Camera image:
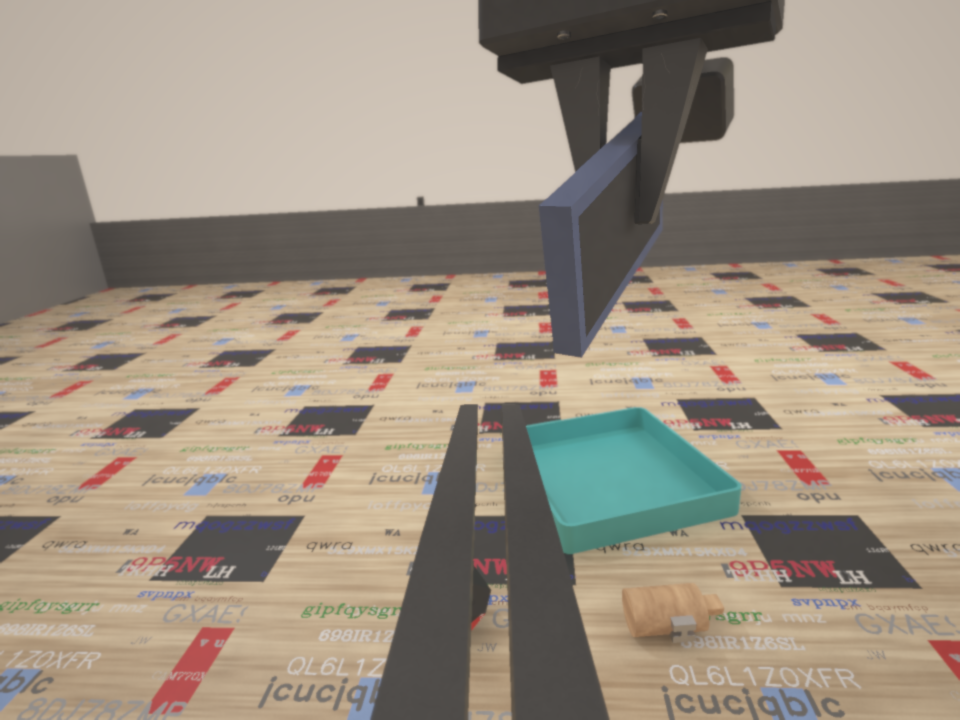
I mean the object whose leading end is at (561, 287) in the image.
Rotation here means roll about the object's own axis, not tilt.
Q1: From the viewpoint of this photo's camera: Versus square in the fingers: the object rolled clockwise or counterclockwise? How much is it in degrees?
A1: Clockwise, 4 degrees
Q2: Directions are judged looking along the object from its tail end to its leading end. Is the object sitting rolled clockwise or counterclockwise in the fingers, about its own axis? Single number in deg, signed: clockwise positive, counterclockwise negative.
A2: -4
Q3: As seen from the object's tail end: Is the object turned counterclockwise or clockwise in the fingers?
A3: Counterclockwise
